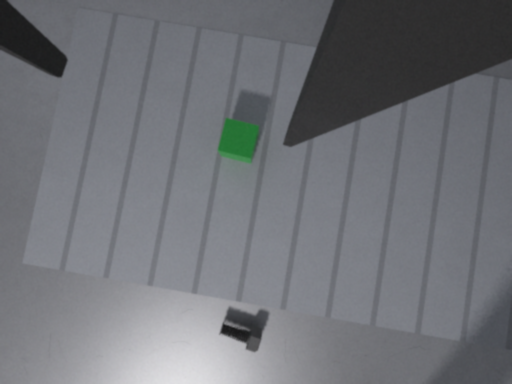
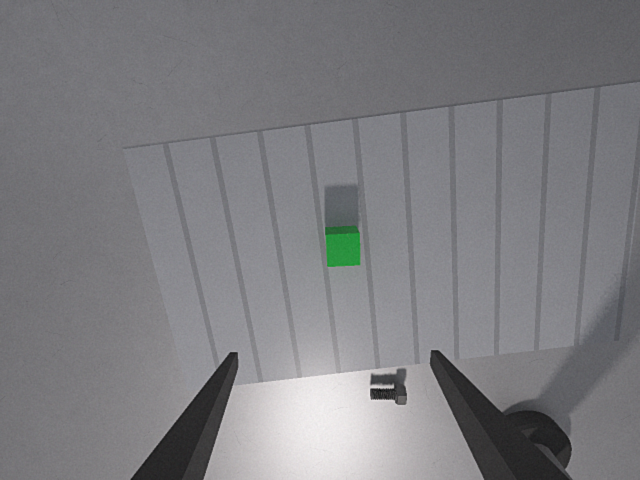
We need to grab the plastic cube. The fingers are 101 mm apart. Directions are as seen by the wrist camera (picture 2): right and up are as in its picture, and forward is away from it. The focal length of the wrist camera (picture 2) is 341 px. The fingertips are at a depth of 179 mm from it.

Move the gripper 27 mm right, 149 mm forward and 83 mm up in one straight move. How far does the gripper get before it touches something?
About 165 mm

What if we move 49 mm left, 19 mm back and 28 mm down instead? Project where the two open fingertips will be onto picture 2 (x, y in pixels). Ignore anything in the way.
(123, 432) and (339, 429)

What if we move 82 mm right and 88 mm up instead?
(394, 190) and (585, 190)

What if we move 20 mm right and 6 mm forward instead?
(277, 354) and (464, 353)

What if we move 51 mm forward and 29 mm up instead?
(256, 289) and (405, 288)
